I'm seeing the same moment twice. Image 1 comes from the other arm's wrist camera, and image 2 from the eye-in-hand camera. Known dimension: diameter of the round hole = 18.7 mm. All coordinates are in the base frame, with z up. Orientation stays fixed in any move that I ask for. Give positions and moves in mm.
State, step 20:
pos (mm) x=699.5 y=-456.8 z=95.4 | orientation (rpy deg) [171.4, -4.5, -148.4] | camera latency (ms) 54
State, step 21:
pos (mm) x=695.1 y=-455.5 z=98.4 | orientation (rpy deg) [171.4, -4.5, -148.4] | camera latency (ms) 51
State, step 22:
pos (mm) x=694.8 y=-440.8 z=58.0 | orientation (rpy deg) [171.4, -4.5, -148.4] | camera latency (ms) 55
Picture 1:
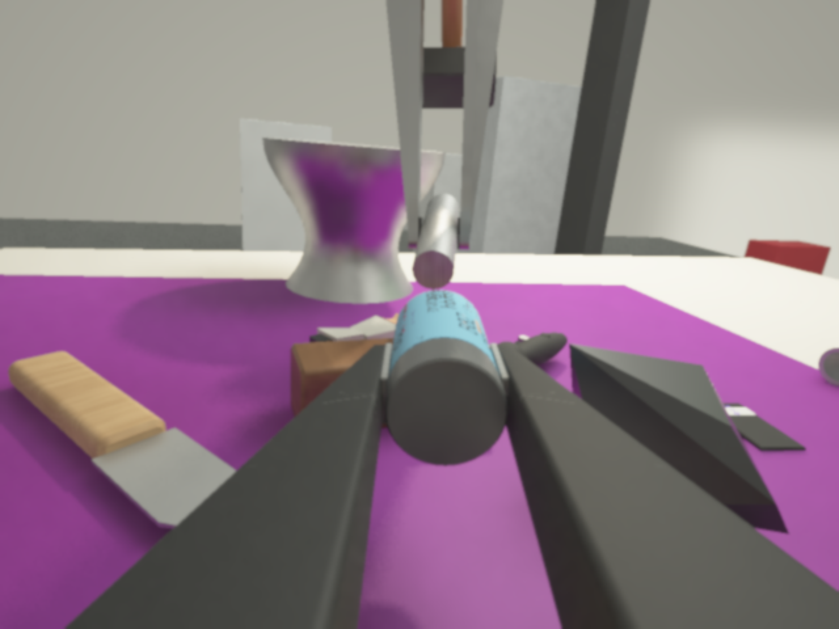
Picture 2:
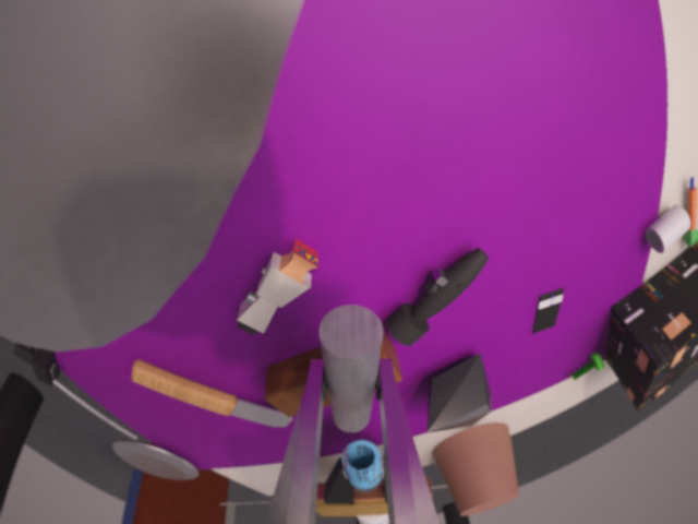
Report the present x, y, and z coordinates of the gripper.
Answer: x=694.8 y=-440.8 z=58.0
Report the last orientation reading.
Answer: [171.4, -4.5, -148.4]
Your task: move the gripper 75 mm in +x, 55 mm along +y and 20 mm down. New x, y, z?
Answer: x=769.8 y=-385.8 z=38.0
